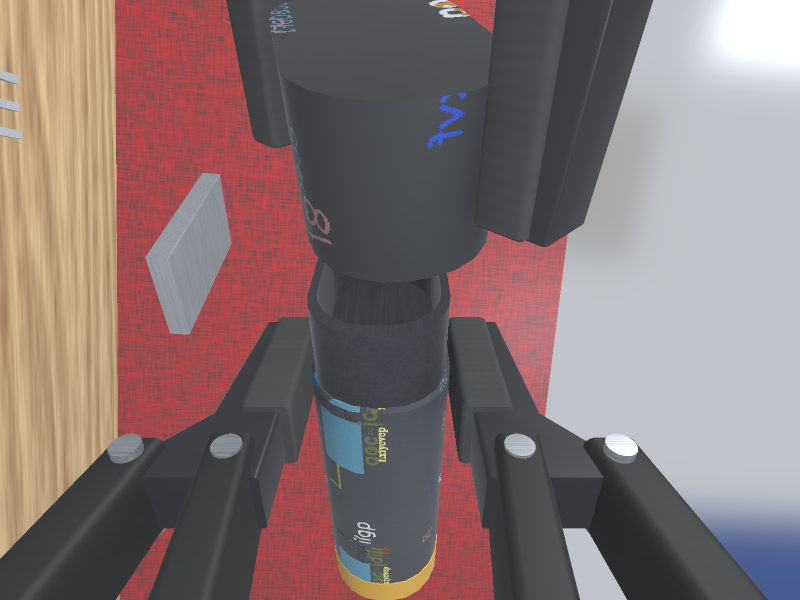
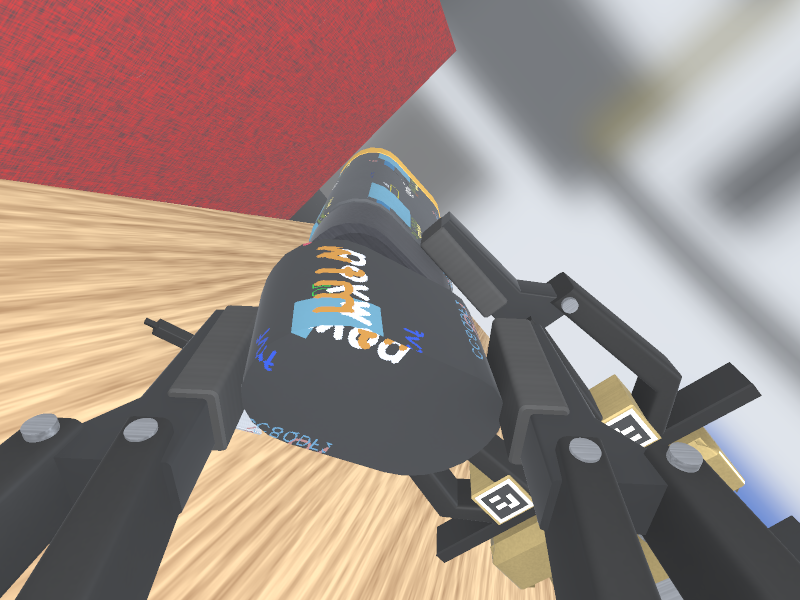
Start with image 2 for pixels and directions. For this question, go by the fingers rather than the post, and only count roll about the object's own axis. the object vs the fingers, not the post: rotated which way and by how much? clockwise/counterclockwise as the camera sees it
clockwise, 32°

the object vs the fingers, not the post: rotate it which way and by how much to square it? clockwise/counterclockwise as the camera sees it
counterclockwise, 32°

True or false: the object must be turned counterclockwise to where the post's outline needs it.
False

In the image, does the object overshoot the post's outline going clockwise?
No.

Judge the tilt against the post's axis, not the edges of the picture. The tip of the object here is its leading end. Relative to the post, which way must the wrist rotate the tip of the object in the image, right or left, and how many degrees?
Right, 8 degrees

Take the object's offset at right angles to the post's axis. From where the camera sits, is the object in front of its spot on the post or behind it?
in front

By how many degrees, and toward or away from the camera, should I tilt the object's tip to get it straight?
7 degrees, away from the camera.

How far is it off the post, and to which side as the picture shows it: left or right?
1.5 mm to the left

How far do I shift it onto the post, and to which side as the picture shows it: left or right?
1.5 mm to the right

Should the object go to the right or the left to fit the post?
It should go to the right.
